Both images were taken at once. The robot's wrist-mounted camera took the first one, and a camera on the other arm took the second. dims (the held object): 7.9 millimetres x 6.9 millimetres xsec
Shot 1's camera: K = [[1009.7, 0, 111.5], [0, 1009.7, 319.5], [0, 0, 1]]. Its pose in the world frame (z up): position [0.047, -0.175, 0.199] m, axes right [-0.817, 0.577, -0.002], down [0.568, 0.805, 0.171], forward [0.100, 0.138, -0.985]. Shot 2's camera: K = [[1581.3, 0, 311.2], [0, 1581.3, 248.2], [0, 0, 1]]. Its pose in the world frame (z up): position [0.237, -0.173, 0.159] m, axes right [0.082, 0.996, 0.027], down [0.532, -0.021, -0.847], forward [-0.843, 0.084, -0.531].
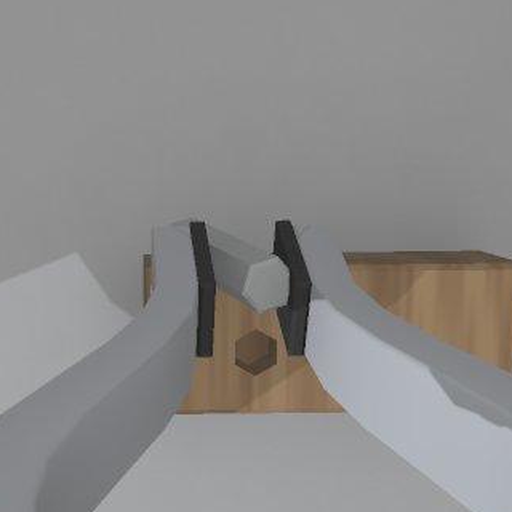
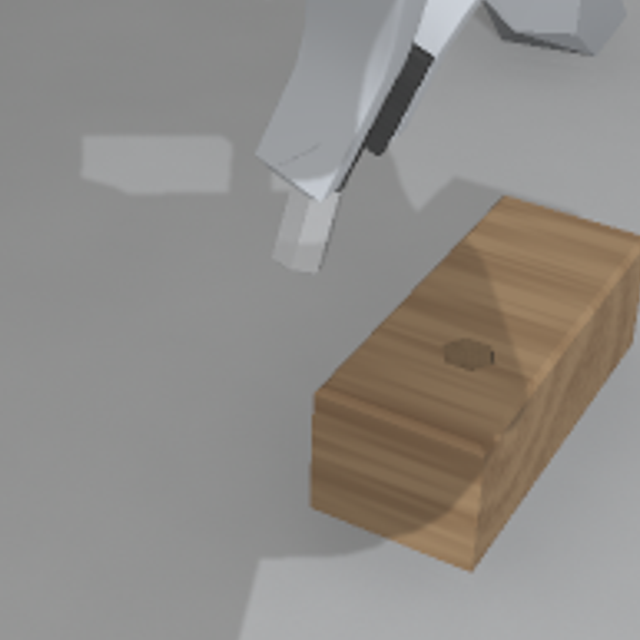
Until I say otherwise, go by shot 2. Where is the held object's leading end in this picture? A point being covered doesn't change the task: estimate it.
[297, 264]
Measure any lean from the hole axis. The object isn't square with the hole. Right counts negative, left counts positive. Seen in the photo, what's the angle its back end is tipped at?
-12°
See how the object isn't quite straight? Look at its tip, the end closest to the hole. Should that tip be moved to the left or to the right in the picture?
Right
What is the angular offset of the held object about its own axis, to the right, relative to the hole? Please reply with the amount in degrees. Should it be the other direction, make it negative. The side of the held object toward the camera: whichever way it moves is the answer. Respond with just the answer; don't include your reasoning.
-16
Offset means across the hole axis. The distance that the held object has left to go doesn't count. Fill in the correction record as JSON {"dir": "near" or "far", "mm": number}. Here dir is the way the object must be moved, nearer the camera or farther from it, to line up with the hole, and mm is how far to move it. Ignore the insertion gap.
{"dir": "far", "mm": 3.1}
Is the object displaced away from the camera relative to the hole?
No
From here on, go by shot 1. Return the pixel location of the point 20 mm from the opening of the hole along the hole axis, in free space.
[272, 377]
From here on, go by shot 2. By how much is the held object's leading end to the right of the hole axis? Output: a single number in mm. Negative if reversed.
-25.9
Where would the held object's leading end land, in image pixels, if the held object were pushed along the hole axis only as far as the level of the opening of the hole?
[294, 355]
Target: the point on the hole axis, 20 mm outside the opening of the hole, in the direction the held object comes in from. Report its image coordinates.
[479, 240]
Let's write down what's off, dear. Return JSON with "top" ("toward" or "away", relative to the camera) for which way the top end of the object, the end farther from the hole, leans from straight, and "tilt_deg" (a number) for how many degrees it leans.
{"top": "away", "tilt_deg": 13}
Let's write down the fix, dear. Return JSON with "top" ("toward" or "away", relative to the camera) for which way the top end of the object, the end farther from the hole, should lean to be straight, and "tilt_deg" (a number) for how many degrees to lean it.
{"top": "toward", "tilt_deg": 13}
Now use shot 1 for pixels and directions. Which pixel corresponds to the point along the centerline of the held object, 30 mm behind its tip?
[262, 281]
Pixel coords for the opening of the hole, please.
[255, 352]
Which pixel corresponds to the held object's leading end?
[184, 240]
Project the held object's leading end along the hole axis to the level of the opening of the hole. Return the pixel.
[178, 231]
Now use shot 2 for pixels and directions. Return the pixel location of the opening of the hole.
[468, 354]
